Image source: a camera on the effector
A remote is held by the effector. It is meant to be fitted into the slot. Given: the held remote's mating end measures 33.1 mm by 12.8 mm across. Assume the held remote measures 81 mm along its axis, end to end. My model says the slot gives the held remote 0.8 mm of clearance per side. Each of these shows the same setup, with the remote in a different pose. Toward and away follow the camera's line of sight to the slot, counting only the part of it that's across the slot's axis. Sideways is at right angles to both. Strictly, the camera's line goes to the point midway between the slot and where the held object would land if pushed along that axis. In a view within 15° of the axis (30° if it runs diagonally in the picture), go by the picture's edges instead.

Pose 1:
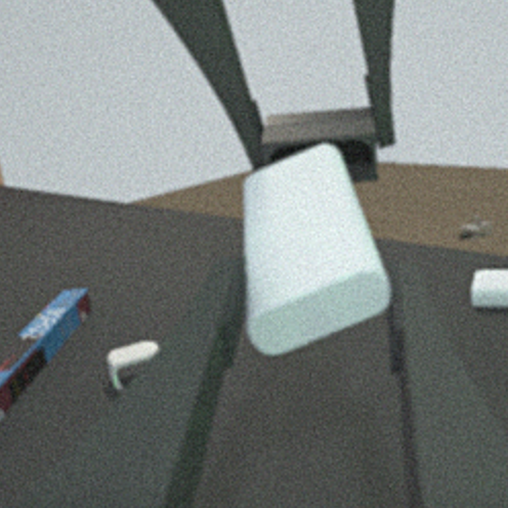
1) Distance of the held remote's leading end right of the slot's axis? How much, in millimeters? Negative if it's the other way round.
-9.0
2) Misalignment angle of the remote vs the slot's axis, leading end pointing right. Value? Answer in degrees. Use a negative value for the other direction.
-6

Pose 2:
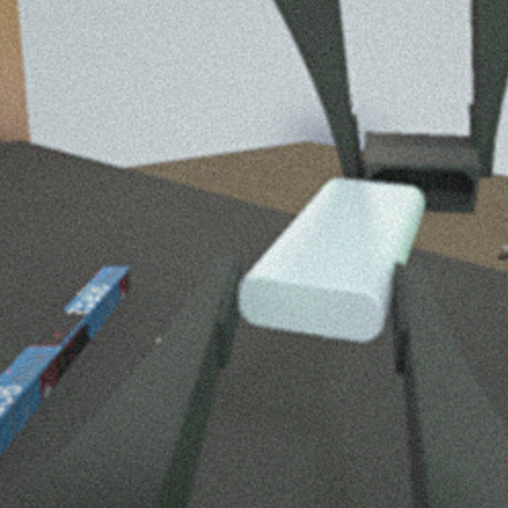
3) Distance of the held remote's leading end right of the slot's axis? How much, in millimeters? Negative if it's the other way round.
-16.1
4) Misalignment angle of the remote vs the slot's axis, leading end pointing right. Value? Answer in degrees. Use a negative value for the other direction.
10

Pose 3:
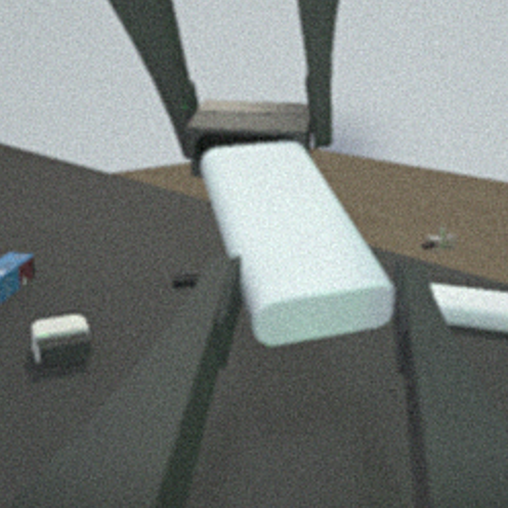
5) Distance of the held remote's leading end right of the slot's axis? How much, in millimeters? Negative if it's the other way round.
2.7
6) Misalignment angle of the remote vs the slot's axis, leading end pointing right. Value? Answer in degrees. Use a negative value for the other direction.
-18

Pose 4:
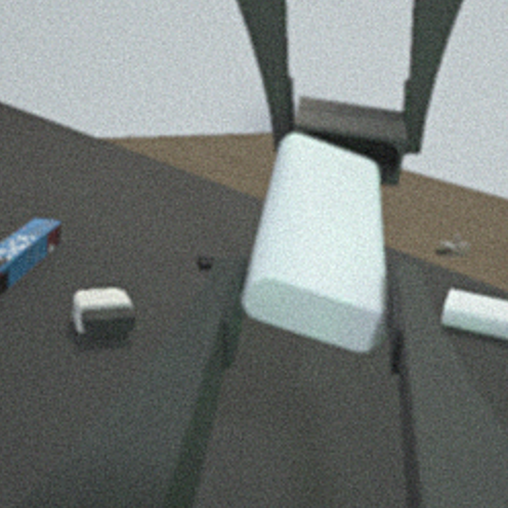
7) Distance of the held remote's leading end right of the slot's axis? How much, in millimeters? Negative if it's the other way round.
-6.0
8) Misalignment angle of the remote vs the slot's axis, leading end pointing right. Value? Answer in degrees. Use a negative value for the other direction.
0

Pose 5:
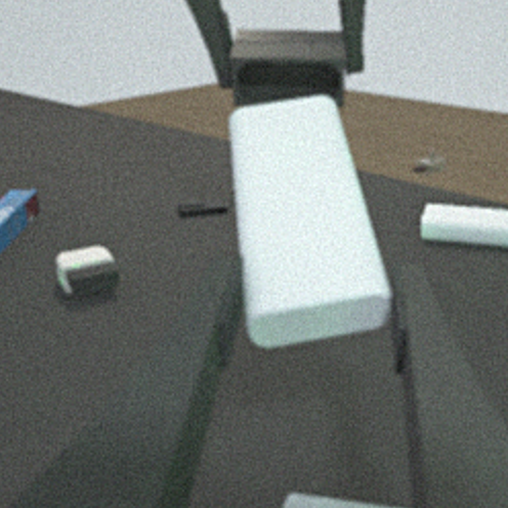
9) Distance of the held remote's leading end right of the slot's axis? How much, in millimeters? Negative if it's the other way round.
-1.3
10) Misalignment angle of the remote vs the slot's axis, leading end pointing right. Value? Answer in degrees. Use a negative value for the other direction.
-7

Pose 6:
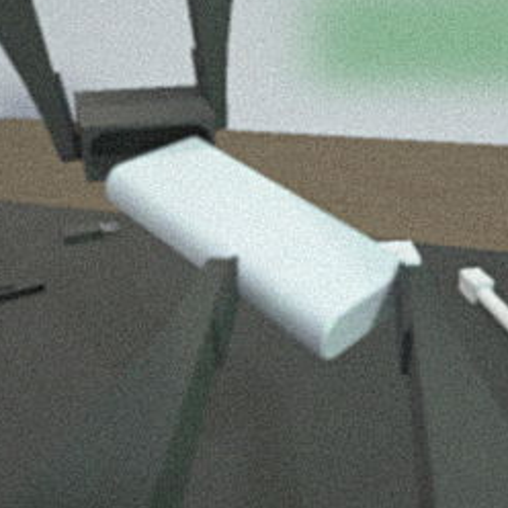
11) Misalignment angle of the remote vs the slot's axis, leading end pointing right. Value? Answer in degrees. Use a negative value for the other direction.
-24

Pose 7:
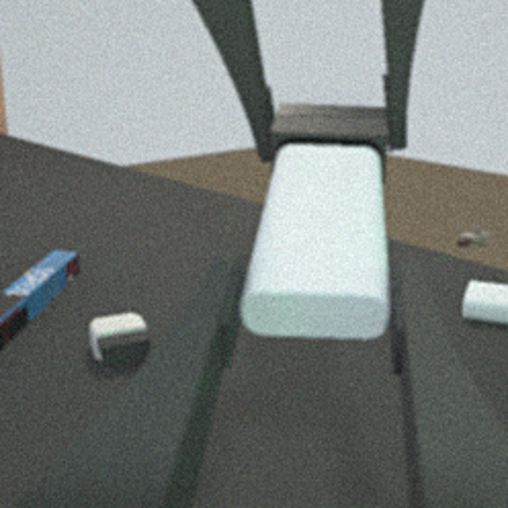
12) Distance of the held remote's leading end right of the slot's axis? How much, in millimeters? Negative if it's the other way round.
0.0
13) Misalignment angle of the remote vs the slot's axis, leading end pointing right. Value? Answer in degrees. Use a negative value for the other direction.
0

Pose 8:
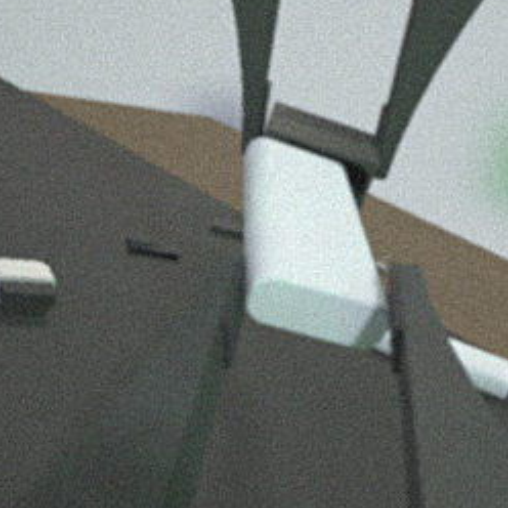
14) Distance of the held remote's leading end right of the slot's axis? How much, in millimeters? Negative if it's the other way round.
-7.0
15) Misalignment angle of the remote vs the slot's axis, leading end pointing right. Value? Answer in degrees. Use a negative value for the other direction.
-7
